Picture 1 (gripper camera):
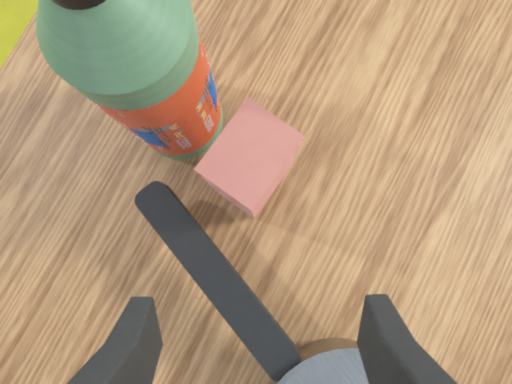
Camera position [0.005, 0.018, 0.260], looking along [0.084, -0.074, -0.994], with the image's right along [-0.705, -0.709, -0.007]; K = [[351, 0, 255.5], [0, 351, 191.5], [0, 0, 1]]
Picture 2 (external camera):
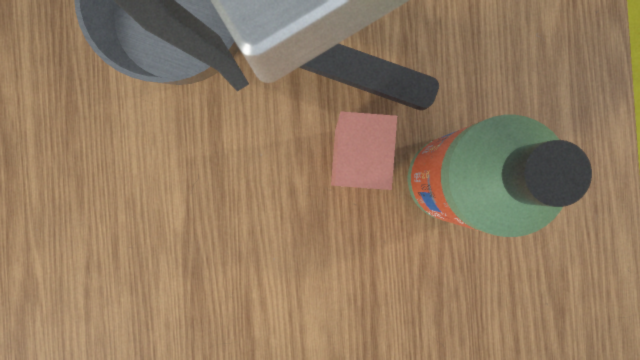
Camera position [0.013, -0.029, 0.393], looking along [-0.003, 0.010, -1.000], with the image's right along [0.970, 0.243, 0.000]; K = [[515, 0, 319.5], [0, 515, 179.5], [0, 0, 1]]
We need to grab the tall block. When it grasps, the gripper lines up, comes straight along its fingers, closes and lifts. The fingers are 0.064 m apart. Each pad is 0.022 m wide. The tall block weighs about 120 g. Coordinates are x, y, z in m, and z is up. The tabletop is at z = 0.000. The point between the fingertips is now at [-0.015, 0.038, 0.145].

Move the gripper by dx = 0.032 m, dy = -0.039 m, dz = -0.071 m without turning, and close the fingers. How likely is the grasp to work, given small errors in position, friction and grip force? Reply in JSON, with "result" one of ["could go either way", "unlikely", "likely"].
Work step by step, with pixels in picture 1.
Open fingertips: [207, 190] and [328, 189]
Their height above the table: 0.074 m
Way in: a finger hits the tall block at [203, 177].
Answer: {"result": "unlikely"}

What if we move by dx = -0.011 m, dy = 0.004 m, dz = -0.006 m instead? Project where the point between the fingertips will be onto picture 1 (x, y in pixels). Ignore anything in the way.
[273, 350]

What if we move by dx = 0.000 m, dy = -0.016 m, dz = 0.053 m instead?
[326, 331]

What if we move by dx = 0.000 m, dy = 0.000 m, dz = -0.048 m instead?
[259, 294]

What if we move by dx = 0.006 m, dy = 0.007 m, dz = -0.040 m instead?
[239, 299]

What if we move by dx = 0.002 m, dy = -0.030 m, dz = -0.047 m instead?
[303, 244]

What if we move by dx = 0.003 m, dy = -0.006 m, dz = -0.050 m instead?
[263, 279]
